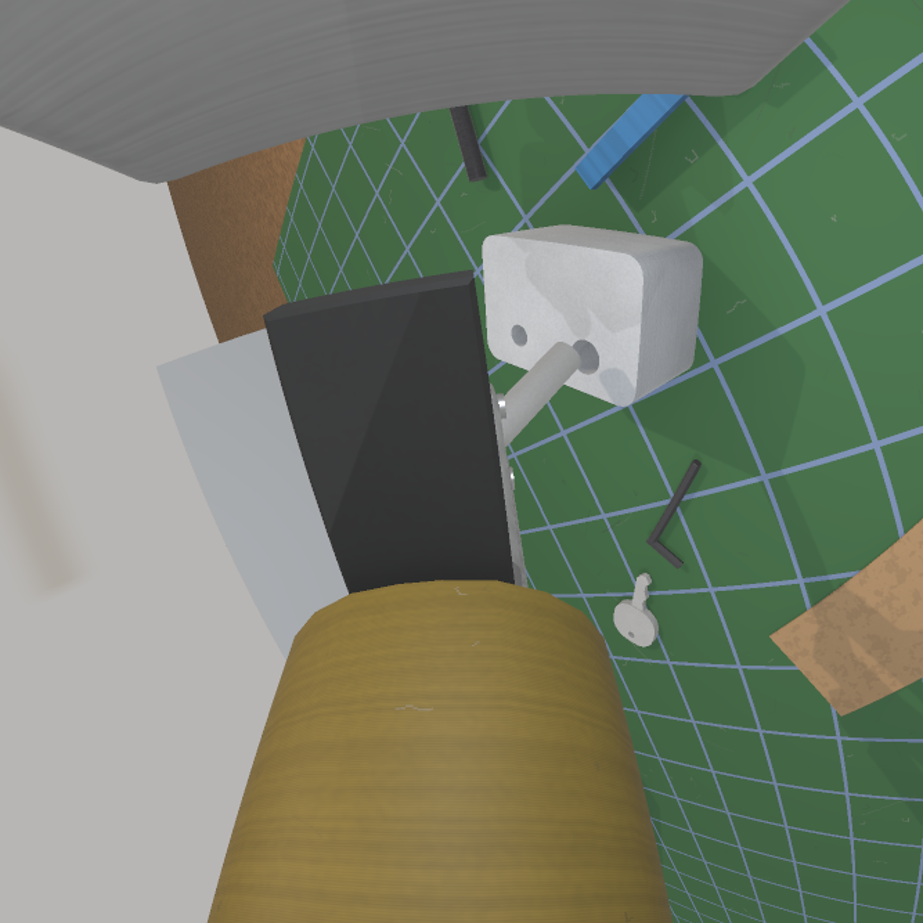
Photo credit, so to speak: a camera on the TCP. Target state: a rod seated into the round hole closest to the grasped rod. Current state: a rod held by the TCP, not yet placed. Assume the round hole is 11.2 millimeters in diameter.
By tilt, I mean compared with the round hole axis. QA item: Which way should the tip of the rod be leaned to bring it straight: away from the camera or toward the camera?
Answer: The tip should be leaned 9° away from the camera.
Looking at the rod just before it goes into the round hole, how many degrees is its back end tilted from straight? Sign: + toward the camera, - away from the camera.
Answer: -9°
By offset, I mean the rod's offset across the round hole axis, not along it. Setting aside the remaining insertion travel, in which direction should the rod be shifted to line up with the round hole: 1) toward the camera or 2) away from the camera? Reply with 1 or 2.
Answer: 2
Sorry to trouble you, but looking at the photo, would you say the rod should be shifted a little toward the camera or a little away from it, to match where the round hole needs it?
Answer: away
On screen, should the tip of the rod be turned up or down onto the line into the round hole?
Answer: down
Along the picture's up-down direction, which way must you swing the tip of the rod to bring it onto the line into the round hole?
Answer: Downward
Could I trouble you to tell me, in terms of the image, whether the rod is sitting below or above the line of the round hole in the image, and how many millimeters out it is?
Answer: Above, 3 mm
